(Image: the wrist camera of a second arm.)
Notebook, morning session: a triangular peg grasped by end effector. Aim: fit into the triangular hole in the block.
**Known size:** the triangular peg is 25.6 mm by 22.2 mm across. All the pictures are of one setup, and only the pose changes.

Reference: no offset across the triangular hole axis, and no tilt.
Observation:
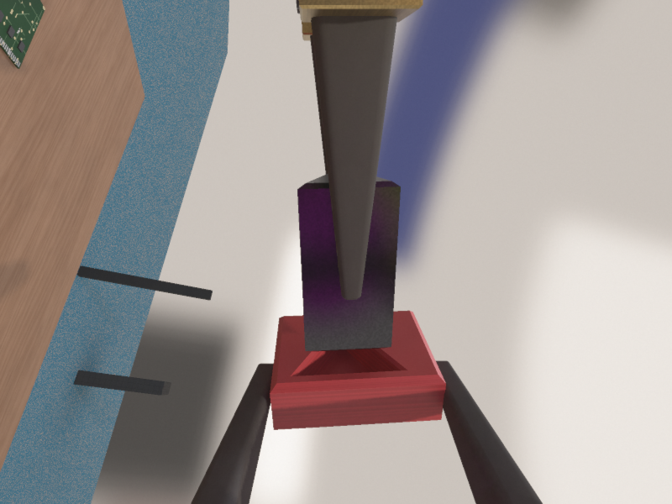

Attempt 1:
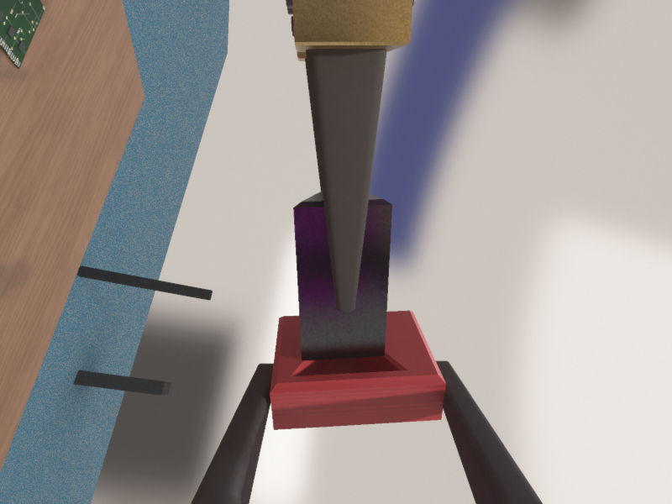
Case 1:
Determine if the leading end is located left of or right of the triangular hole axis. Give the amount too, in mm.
Left, 1.6 mm
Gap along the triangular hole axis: 0.2 mm

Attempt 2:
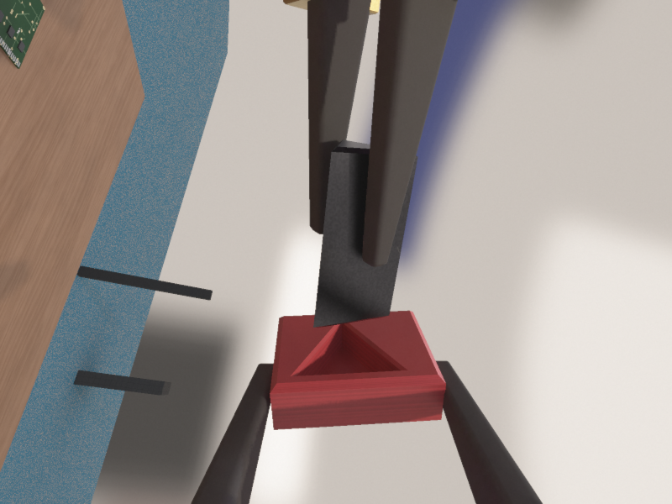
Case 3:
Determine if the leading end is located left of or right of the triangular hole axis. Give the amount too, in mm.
Left, 1.5 mm
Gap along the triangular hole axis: 13.0 mm

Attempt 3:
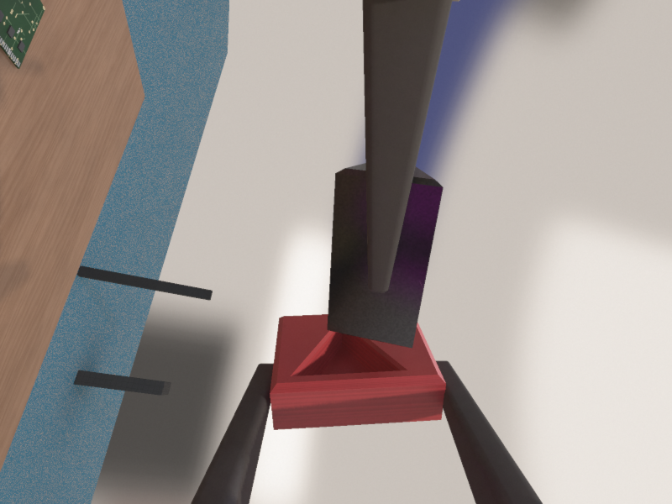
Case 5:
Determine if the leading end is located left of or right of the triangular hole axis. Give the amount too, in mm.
Right, 8.2 mm
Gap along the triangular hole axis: 9.0 mm

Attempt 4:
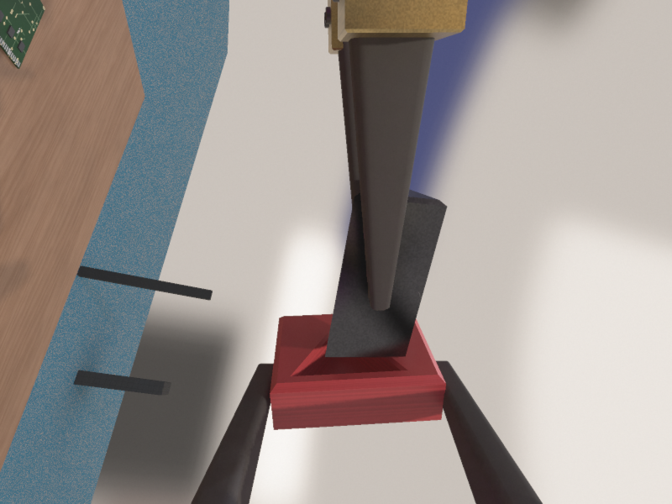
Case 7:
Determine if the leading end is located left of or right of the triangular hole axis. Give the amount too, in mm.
Right, 4.1 mm
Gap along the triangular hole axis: 2.3 mm

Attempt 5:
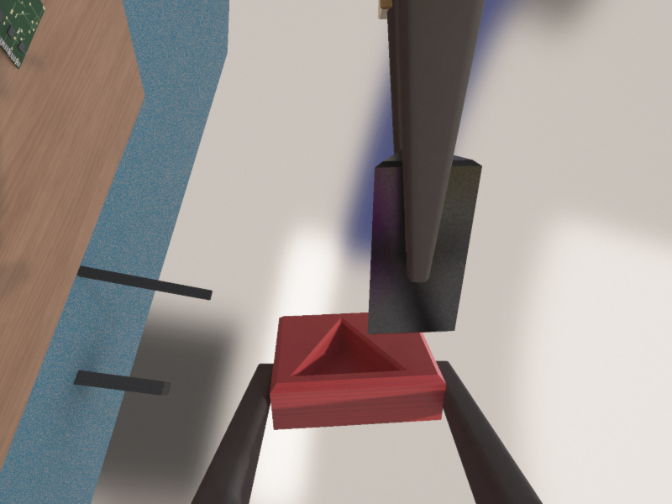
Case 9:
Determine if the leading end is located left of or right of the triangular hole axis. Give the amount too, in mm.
Right, 18.1 mm
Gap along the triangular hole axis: 11.5 mm

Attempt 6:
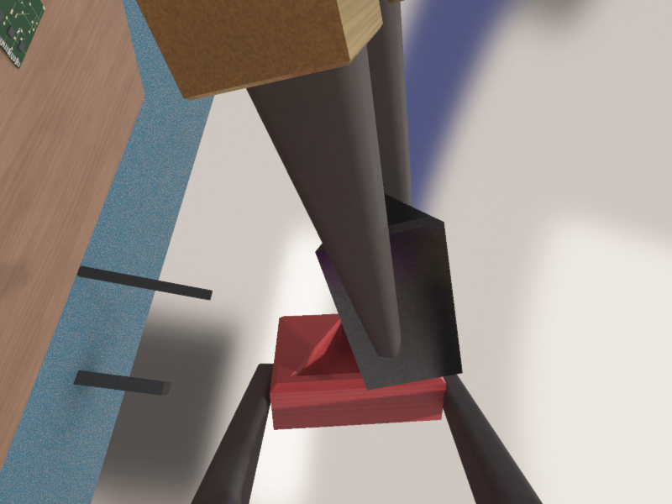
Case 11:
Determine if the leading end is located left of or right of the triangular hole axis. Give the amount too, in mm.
Right, 19.1 mm
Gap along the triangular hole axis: 6.3 mm

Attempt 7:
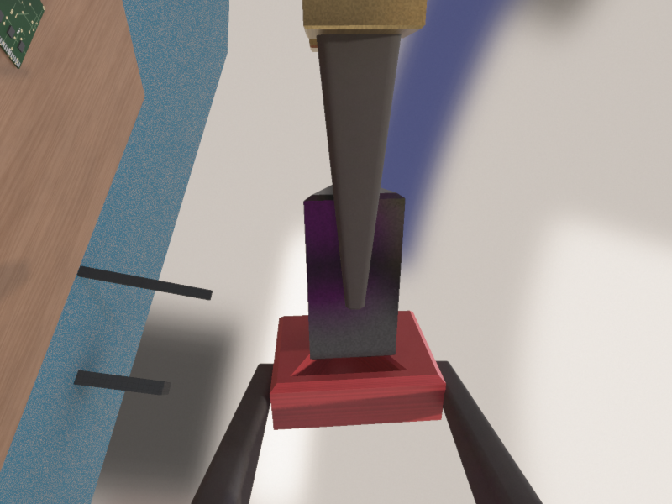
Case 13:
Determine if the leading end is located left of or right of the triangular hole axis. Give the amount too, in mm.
Right, 1.3 mm
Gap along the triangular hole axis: 2.5 mm
